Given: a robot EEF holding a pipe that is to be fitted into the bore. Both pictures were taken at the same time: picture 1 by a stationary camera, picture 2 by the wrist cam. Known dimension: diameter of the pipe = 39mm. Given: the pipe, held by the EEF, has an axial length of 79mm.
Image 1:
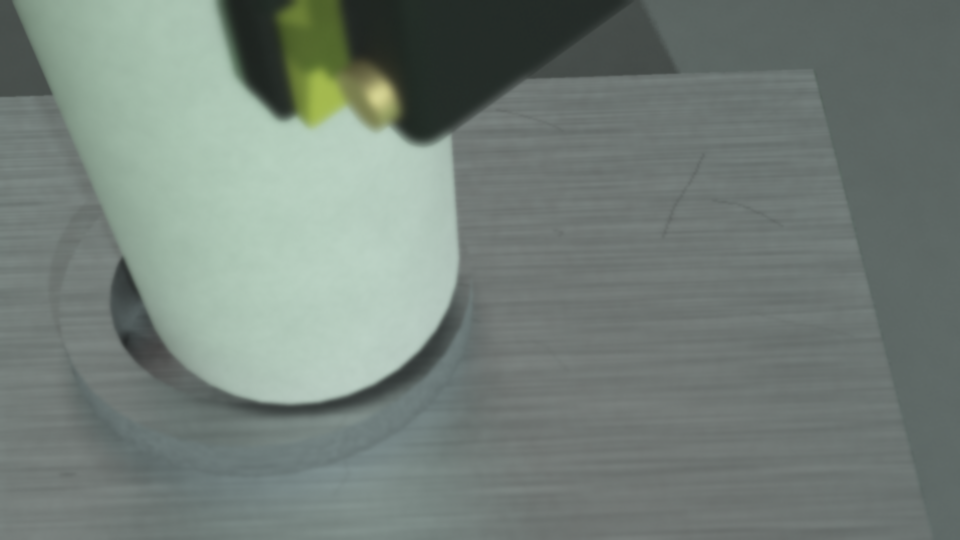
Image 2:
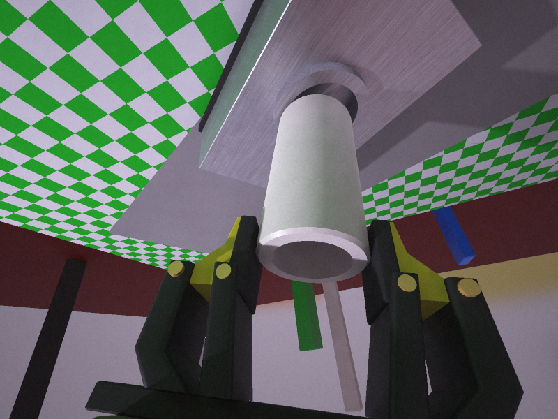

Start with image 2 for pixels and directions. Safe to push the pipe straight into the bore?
Not yet. Swing the pipe's tail end 8° to the right and 11° further from the camera, pivoting on its tip. Move the pipe 5.1 mm to the right and 1.5 mm nearer to the camera. Then guide it straight in.
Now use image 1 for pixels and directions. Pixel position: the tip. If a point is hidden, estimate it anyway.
(300, 258)
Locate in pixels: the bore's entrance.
(266, 281)
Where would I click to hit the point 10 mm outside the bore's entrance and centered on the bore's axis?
(256, 225)
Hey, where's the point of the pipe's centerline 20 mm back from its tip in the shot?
(279, 172)
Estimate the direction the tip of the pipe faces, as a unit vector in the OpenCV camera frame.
[0.02, 0.48, 0.88]
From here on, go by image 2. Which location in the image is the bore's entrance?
(321, 117)
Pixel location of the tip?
(314, 129)
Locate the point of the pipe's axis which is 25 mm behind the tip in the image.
(313, 159)
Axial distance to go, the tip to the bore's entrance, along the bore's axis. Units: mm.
5.9 mm
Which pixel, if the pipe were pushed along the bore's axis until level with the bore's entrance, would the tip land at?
(312, 122)
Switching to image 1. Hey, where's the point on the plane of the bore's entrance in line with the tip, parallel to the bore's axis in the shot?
(305, 290)
